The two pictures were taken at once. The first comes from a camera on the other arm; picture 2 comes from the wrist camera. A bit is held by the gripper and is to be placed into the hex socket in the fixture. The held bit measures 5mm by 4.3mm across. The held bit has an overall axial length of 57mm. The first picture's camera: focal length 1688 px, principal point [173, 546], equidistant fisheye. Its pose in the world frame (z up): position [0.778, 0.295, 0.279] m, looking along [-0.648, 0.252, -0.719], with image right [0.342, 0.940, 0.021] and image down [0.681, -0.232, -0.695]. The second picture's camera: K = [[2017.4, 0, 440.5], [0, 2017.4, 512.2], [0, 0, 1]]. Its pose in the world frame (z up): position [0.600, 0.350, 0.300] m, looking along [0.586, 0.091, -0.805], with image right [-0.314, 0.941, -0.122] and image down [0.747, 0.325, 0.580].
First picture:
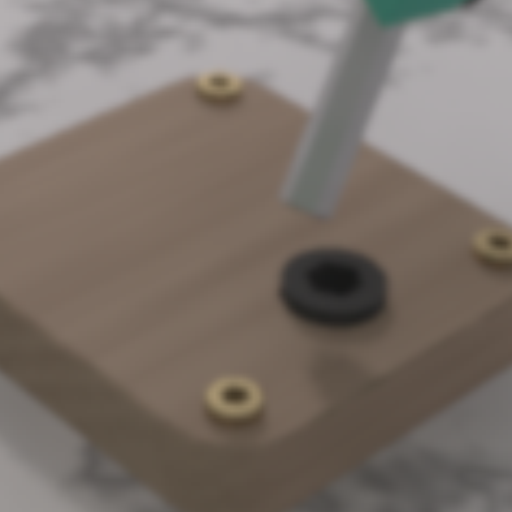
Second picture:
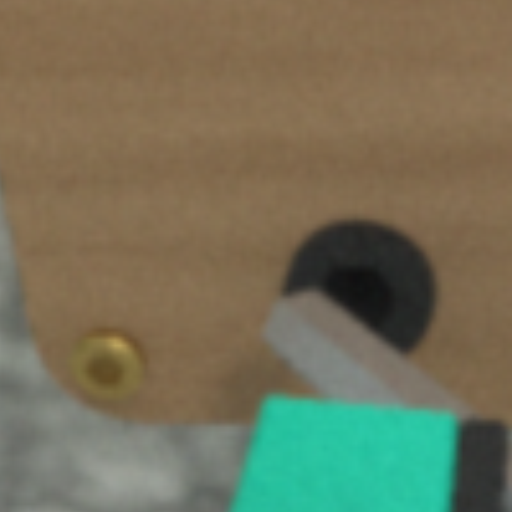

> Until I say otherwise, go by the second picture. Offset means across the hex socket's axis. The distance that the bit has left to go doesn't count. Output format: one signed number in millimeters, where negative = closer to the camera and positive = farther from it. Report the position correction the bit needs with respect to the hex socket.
1.4
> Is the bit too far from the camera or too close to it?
Too close to the camera, by 1.4 mm.
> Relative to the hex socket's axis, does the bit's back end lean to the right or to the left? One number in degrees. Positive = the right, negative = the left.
+28
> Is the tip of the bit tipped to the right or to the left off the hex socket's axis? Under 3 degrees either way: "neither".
left
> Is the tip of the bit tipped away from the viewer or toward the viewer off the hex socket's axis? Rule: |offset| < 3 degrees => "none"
away
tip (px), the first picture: [303, 211]
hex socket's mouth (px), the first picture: [334, 278]
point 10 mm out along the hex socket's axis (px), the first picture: [343, 188]
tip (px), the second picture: [297, 325]
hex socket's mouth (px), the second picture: [357, 301]
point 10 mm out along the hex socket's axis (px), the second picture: [332, 383]
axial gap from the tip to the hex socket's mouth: 7.2 mm
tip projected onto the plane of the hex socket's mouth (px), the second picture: [318, 268]
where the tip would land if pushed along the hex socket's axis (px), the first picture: [297, 276]
